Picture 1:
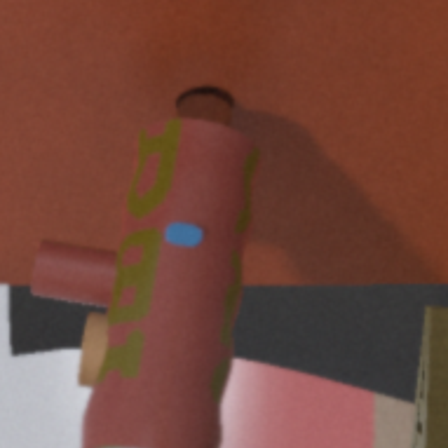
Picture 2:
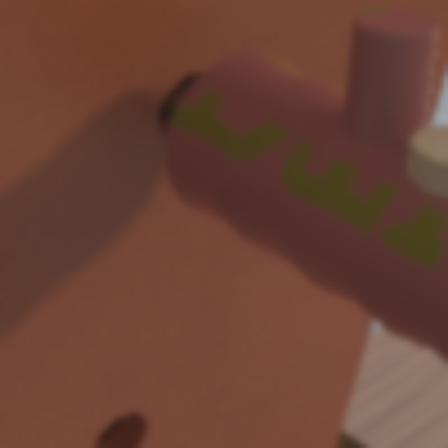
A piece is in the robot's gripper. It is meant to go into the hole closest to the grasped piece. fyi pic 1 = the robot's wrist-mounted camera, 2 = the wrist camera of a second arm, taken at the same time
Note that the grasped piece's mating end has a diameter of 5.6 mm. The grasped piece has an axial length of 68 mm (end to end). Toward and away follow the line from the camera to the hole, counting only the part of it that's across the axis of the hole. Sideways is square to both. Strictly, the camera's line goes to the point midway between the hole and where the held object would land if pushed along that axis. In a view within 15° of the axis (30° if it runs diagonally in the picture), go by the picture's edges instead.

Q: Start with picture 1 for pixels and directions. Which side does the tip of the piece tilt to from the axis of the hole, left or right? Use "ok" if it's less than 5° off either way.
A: Right
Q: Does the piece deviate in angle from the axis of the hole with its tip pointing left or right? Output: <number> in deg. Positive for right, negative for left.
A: 11
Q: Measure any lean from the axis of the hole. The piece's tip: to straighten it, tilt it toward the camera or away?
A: Away, by 3°.
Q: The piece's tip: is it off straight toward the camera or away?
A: Toward, by 3°.
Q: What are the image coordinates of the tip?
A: (205, 108)
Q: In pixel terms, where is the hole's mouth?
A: (205, 103)
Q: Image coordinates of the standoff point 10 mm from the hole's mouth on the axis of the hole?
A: (210, 186)
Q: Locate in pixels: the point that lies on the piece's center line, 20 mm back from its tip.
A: (175, 286)
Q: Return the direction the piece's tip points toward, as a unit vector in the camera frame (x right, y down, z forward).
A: [0.16, -0.85, 0.50]
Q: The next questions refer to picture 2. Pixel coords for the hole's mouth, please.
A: (189, 106)
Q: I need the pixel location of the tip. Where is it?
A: (194, 110)
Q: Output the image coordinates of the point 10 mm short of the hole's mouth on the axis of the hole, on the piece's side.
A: (274, 172)
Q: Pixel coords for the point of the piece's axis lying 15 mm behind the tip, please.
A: (322, 181)
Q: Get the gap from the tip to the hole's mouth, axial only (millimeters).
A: 0.7
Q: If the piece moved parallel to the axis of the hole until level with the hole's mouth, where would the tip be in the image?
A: (189, 106)
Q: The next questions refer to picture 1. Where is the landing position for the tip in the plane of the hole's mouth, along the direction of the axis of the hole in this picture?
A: (205, 103)
